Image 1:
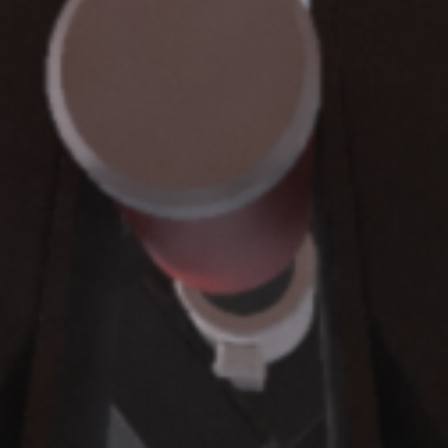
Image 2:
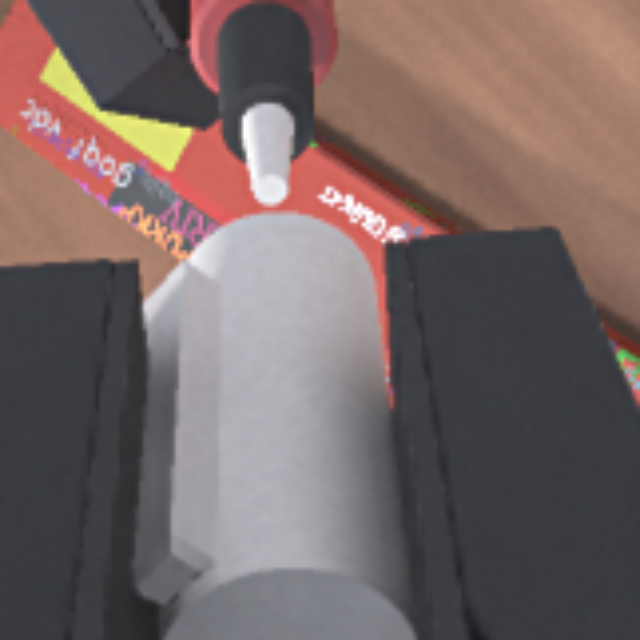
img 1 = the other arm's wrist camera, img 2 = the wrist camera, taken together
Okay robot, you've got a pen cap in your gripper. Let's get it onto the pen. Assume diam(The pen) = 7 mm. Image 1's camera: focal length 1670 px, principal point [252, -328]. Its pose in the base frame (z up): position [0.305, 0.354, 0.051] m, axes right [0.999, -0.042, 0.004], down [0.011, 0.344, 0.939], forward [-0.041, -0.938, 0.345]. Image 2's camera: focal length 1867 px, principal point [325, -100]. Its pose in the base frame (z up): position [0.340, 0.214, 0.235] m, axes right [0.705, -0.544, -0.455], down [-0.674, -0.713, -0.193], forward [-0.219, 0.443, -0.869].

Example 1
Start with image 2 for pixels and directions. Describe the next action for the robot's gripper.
It's lined up and straight, so guide it straight on.

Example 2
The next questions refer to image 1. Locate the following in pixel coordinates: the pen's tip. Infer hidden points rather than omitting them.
[238, 244]

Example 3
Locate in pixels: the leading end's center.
[243, 260]

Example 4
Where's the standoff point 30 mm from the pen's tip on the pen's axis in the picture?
[252, 288]

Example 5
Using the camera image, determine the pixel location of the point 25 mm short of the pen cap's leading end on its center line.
[252, 294]

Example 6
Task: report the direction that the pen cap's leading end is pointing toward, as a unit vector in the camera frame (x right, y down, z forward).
[-0.03, -0.44, -0.90]

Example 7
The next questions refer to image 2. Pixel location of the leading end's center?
[277, 295]

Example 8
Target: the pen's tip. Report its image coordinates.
[270, 190]

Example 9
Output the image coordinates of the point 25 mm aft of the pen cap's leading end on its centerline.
[287, 608]

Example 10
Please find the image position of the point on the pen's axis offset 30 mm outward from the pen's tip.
[284, 505]

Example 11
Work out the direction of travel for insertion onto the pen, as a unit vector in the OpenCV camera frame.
[-0.05, -0.36, 0.93]

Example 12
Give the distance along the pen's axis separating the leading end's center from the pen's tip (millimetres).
12 mm

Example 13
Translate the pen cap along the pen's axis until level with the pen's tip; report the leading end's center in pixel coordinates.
[272, 193]

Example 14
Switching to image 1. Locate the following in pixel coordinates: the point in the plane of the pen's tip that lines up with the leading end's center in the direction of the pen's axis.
[237, 241]
